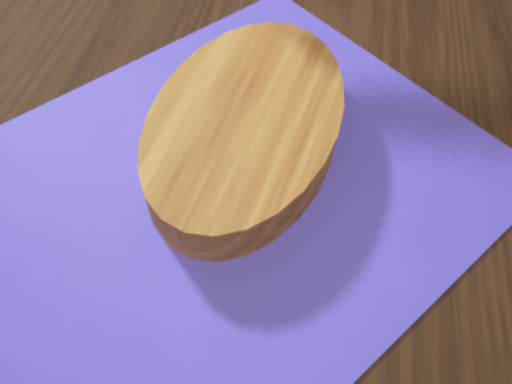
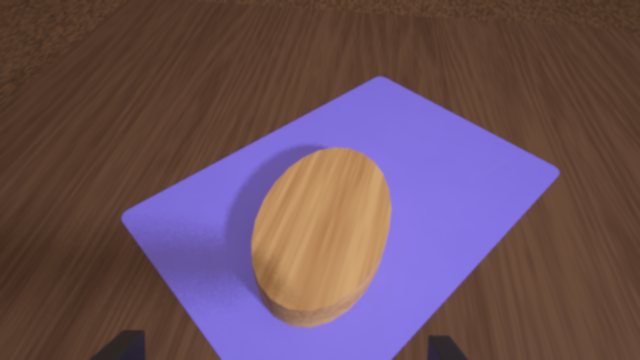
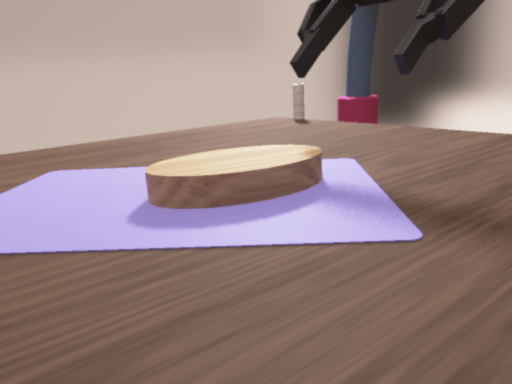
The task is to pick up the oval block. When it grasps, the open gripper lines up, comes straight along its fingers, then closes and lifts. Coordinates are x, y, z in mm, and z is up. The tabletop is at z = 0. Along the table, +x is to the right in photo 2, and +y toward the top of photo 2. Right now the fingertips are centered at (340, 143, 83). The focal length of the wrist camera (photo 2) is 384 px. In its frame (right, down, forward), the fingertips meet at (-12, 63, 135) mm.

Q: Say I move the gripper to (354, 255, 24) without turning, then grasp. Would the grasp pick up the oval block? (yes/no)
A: yes

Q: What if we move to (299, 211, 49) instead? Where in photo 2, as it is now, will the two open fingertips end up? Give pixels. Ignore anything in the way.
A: (128, 249) and (313, 252)
